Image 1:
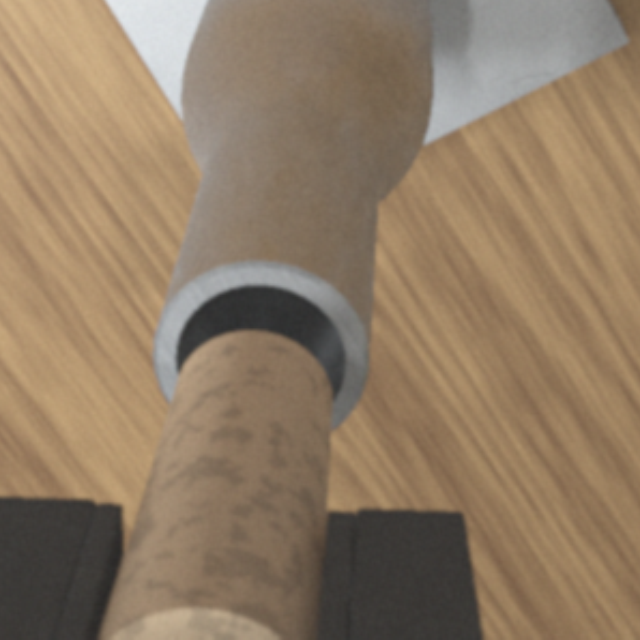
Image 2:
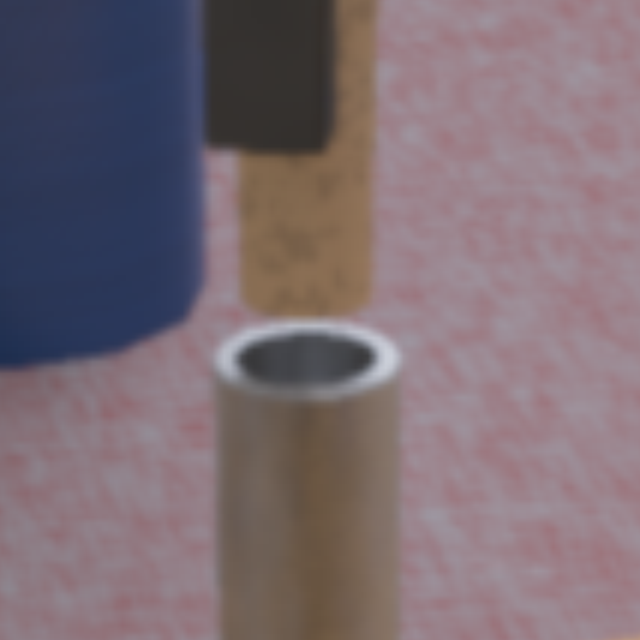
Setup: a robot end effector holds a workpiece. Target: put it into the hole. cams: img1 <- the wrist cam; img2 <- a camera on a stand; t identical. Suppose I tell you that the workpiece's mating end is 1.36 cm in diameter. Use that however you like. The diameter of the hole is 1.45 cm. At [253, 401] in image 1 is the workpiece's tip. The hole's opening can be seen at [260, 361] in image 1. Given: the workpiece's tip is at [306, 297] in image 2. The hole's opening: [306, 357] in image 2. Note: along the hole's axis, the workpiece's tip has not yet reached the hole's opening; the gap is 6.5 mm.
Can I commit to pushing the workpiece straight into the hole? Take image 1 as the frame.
Yes. It's lined up and straight, so guide it straight in.
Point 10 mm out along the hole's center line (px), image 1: [249, 424]
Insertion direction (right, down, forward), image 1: [0.03, -0.33, 0.94]
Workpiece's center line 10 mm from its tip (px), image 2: [305, 201]
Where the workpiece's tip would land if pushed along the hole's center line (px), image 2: [306, 357]
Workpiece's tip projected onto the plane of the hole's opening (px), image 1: [260, 361]
